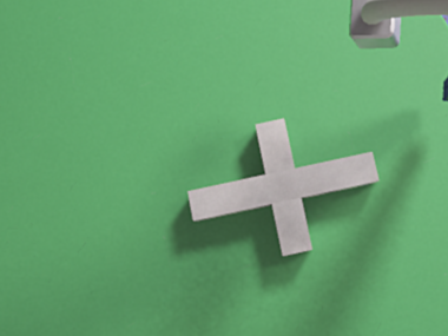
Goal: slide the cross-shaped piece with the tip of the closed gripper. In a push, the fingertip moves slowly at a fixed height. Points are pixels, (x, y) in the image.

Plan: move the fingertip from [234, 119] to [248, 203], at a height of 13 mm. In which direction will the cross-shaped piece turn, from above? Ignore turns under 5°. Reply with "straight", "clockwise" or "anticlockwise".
anticlockwise
